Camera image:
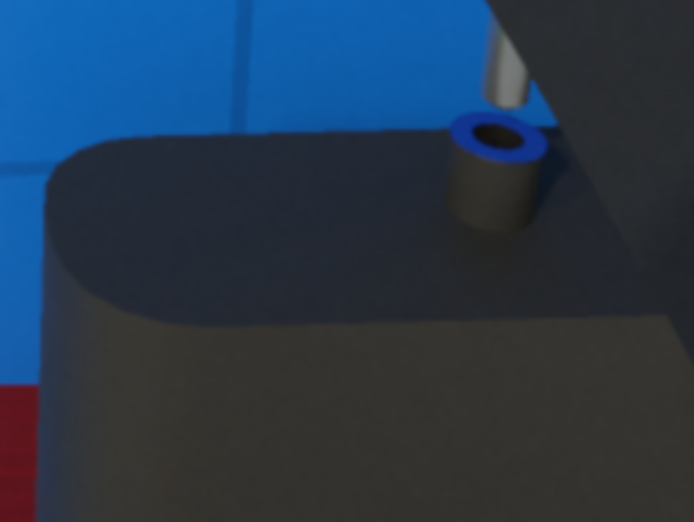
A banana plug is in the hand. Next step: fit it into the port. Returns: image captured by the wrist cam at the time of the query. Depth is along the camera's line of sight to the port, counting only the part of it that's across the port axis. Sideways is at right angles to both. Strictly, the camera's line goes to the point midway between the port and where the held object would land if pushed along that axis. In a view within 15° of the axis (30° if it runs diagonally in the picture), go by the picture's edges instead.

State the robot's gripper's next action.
It's lined up and straight, so push it straight in.
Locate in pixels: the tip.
[503, 101]
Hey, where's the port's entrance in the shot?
[497, 136]
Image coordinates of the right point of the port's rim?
[524, 142]
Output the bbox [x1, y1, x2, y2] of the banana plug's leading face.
[486, 93, 520, 110]
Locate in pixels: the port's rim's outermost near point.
[496, 149]
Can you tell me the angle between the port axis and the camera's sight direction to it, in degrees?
59
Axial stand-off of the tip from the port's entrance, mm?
3.7 mm
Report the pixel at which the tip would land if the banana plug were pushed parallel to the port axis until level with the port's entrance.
[498, 137]
